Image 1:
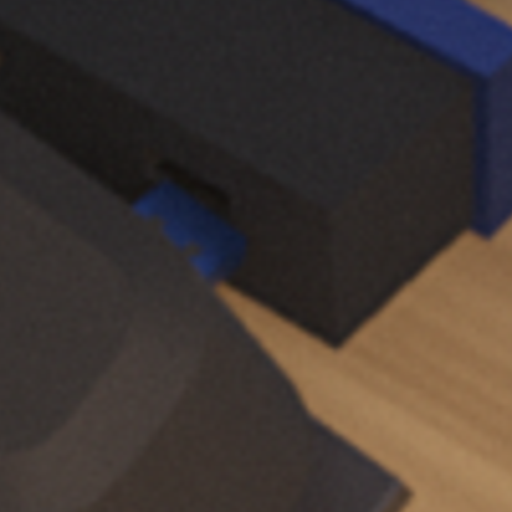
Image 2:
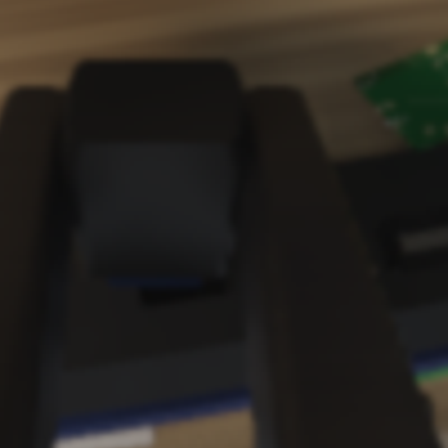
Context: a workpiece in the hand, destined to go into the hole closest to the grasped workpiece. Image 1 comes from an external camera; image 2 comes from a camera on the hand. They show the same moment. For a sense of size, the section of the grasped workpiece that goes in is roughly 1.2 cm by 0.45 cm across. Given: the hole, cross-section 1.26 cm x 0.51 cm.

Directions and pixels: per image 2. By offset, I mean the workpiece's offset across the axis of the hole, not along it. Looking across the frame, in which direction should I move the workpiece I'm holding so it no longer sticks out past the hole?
To the right.

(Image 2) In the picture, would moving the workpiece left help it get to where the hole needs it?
No

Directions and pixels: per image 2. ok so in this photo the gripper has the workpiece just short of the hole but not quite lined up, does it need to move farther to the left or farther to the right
farther to the right

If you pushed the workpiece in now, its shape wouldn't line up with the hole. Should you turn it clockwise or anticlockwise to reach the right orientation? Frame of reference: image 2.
Turn it anticlockwise.

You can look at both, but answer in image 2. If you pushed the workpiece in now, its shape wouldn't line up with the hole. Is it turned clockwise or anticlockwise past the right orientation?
It's turned clockwise past it.

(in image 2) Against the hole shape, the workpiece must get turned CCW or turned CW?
CCW

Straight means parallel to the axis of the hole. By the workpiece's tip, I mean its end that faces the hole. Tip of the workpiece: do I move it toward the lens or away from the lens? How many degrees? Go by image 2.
Toward the lens, 2°
